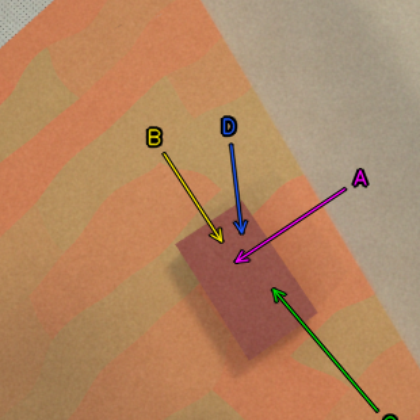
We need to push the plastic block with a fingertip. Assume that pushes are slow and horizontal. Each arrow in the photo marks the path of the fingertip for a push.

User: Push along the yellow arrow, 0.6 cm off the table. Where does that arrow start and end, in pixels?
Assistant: From (164, 153) to (221, 241)

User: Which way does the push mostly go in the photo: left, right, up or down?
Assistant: down

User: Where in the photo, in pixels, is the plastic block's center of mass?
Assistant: (247, 279)

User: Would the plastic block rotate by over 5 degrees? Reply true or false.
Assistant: false
